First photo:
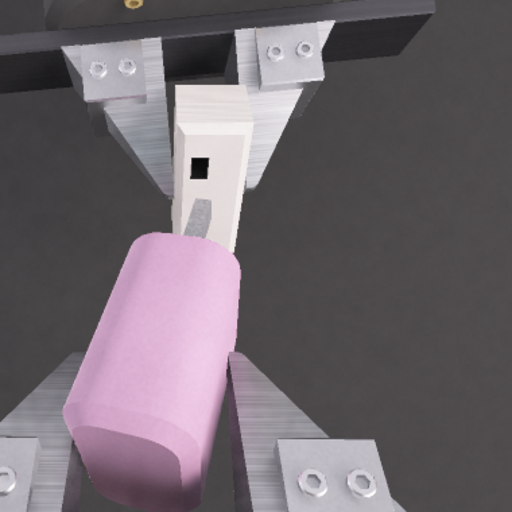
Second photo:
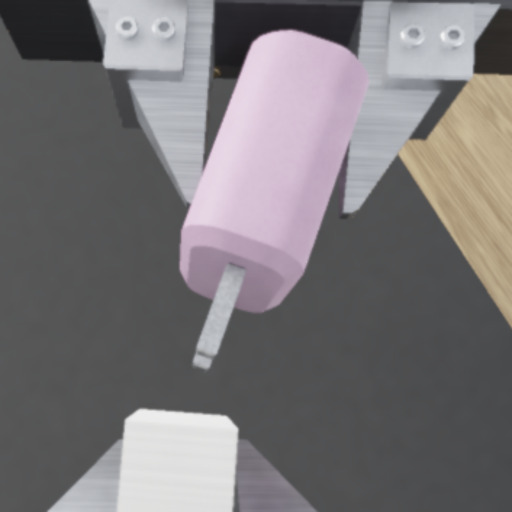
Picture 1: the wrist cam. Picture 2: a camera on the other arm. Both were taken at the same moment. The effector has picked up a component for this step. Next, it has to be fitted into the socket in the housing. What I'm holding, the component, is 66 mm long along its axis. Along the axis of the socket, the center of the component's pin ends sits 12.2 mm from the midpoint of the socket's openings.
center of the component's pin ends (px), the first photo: (204, 238)
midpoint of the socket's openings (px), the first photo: (197, 200)
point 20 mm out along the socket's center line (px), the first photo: (201, 252)
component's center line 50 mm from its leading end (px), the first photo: (154, 403)
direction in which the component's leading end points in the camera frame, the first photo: [0.28, -0.73, 0.62]
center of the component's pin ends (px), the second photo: (202, 362)
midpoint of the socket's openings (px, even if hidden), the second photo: (204, 418)
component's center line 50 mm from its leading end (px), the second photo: (276, 156)
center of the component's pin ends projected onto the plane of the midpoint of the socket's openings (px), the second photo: (197, 418)
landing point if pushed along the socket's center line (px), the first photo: (201, 207)
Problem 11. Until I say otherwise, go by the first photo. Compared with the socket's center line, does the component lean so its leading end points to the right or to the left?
right
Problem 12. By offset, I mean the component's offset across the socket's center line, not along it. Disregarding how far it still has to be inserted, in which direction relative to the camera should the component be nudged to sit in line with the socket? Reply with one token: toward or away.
toward
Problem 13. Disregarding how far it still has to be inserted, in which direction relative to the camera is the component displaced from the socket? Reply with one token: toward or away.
away
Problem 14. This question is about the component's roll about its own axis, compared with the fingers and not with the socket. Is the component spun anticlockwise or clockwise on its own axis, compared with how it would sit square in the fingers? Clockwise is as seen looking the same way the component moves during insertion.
anticlockwise
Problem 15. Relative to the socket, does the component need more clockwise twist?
Yes.
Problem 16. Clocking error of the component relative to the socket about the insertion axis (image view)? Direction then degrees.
CCW 4.0 deg
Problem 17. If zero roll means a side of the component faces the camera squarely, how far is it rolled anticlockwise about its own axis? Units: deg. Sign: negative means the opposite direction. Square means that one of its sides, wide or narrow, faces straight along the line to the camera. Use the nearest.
12.1
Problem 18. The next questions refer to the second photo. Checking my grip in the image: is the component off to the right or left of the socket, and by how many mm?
Left, 1.3 mm
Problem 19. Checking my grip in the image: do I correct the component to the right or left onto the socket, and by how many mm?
Right, 1.3 mm
